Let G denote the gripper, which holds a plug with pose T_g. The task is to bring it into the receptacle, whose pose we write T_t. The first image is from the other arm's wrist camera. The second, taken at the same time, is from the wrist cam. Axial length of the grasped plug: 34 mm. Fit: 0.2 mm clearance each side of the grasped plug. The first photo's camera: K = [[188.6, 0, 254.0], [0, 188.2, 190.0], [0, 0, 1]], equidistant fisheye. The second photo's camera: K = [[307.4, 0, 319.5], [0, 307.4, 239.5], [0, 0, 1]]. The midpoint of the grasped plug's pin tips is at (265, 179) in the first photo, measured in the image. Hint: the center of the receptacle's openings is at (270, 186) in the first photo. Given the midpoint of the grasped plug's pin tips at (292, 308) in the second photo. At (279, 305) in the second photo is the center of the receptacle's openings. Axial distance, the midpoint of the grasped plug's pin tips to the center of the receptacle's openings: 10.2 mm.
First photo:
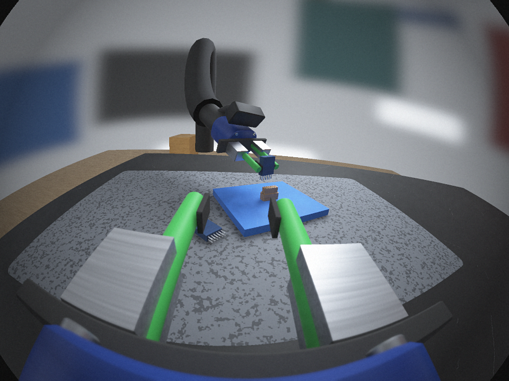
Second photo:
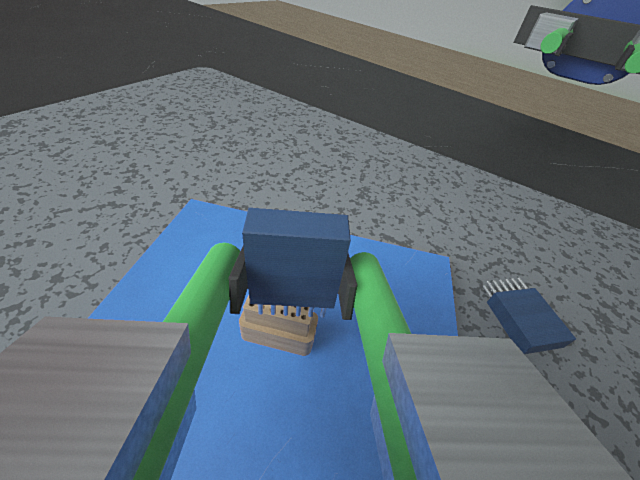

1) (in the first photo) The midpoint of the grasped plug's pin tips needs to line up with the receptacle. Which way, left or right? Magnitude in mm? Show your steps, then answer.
Tip at (265, 179), receptacle at (270, 186)
Gap along the axis ≈ 10.2 mm
Pushed straight in, it lands at (264, 185)
Its miss has a component of 5.6 px left
Scale that way ≈ 0.7 px/mm
Offset = 5.6 / 0.7 = 8.0 mm
Final answer: right, 8.0 mm
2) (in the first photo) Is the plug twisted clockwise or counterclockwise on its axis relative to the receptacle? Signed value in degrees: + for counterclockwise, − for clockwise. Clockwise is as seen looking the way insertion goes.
13
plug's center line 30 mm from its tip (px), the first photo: (267, 158)
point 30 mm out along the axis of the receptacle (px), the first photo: (272, 166)
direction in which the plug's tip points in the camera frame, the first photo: [-0.08, 0.92, 0.37]
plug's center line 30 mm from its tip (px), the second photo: (297, 234)
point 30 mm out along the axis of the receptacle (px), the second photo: (280, 242)
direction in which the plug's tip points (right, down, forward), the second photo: [-0.10, 0.70, 0.71]
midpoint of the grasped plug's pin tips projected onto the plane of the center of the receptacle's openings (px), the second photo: (291, 326)
